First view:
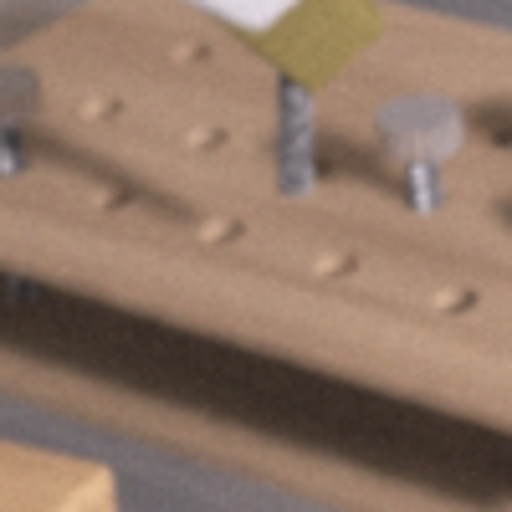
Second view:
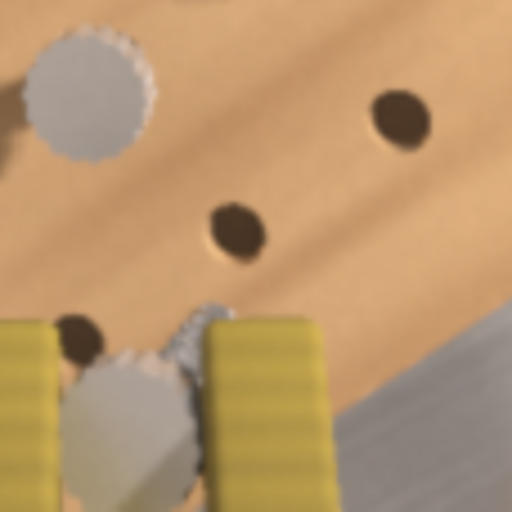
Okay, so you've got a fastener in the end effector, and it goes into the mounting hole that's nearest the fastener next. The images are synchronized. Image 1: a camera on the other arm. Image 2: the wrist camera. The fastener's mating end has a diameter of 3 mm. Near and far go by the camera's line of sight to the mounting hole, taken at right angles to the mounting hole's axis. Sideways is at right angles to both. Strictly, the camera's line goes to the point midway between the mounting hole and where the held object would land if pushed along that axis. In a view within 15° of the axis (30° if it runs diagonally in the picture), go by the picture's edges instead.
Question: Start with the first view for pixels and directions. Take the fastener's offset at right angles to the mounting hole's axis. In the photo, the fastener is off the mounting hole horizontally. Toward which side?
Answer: The left side
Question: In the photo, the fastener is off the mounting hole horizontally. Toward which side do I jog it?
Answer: The right side
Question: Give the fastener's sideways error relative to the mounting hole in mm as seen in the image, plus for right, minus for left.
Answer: -2.7 mm
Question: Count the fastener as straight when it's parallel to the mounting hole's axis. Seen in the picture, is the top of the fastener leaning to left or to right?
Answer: right
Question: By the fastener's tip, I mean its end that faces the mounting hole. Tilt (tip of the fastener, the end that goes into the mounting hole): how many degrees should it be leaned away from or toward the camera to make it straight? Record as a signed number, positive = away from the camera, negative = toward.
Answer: 4°
